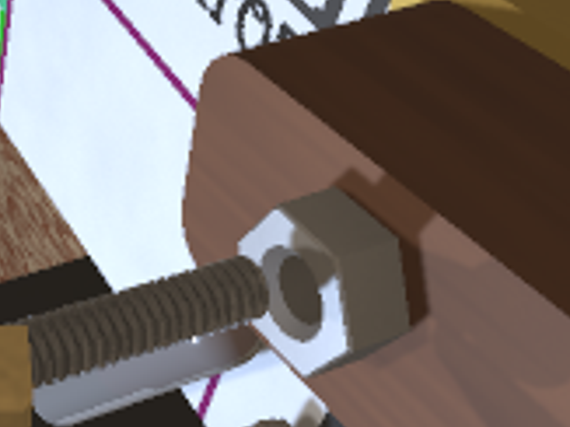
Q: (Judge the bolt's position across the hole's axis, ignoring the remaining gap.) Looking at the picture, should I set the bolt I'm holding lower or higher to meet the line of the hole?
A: lower

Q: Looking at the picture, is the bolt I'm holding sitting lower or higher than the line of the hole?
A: higher

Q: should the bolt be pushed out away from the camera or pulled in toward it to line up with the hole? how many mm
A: pushed out away from the camera, 3.1 mm

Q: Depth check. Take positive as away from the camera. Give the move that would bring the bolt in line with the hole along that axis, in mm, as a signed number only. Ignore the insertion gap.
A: +3.1
